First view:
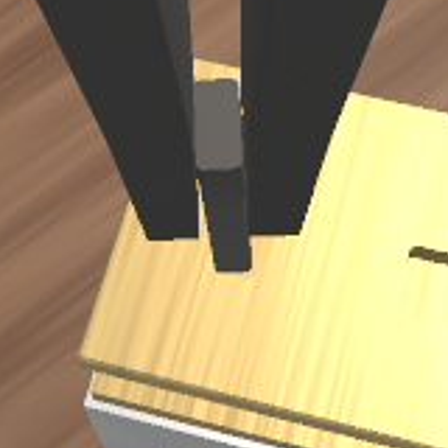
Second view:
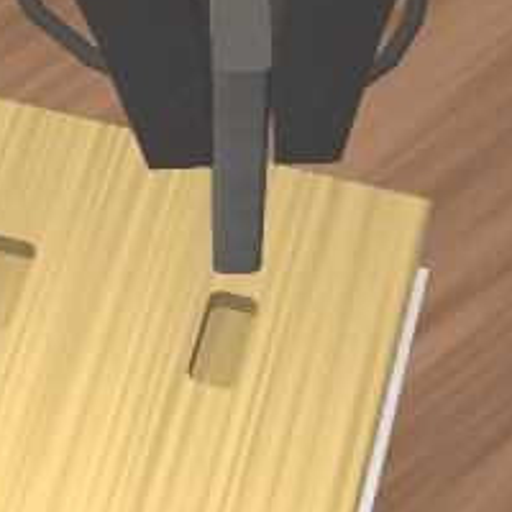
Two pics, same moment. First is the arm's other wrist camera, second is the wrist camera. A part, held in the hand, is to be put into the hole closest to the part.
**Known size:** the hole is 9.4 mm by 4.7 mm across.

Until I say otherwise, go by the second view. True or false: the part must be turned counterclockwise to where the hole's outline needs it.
False
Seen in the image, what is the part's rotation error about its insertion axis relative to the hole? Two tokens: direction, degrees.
anticlockwise 17
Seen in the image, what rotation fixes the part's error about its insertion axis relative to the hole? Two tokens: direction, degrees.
clockwise 17
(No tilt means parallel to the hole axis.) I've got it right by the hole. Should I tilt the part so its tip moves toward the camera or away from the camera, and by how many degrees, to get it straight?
Tip away from the camera, 3°
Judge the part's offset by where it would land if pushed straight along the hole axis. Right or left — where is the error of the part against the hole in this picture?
Right
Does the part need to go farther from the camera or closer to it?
Closer to the camera, by 5 mm.
